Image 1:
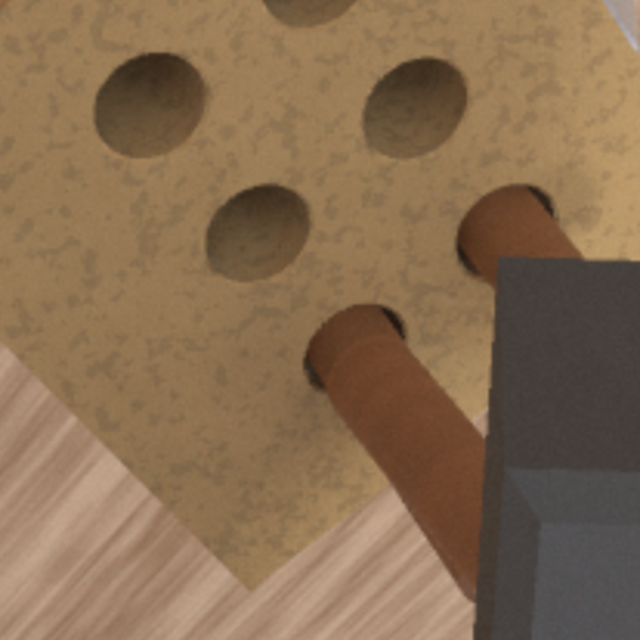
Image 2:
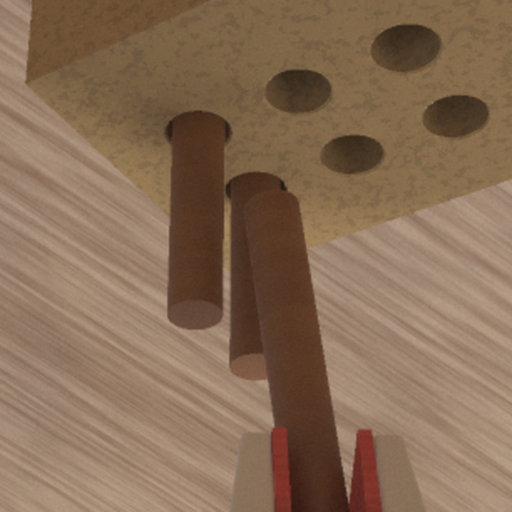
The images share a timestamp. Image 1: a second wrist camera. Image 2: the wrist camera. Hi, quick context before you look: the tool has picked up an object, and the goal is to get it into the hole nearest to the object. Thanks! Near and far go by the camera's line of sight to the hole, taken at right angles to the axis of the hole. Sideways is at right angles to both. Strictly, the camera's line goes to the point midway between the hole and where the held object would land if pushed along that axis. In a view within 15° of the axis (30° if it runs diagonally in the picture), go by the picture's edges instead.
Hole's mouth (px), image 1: (259,236)
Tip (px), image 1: (371,379)
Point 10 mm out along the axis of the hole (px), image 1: (323,332)
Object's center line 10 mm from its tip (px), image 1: (443,468)
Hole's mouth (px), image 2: (297,93)
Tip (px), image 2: (271,207)
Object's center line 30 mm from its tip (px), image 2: (315,495)
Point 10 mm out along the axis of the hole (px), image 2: (299,178)
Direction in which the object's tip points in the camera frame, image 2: [-0.09, -0.89, 0.44]
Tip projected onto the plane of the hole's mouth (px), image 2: (270,107)
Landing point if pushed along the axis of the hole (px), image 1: (294,265)

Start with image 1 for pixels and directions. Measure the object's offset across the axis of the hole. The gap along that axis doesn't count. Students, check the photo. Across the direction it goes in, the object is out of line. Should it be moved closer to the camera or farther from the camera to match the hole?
Closer

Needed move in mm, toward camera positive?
3.2 mm

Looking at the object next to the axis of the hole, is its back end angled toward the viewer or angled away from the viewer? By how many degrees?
Toward, 6.2°

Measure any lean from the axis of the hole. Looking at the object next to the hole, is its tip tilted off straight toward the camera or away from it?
Its tip is tilted off away from the camera.
